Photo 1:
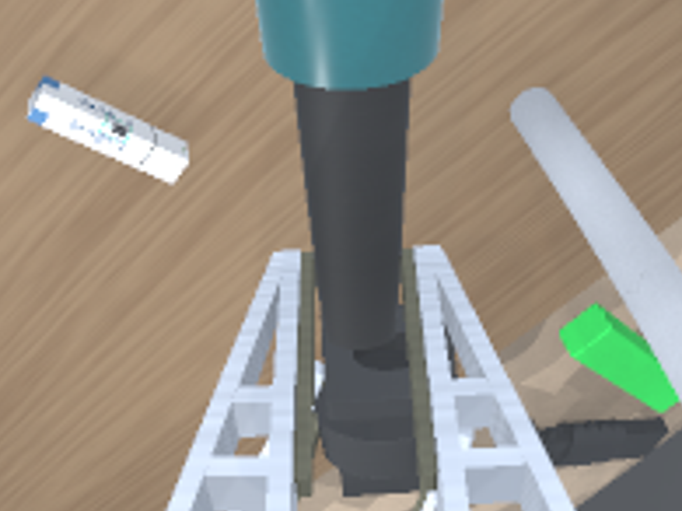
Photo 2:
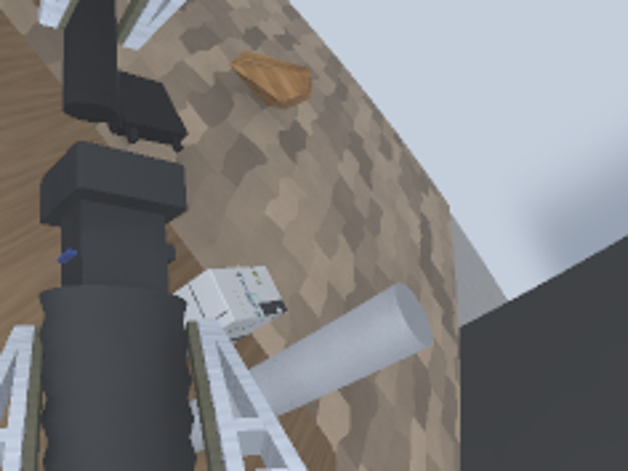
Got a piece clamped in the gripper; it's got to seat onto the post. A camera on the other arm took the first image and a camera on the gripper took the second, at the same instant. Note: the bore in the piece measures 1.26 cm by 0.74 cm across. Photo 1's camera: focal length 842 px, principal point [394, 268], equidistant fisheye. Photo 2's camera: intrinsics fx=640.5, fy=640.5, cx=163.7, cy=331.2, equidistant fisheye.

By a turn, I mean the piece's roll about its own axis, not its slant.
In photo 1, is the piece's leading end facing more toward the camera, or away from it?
Toward
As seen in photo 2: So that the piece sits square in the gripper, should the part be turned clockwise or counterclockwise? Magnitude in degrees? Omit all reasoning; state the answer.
Counterclockwise, 28.9°
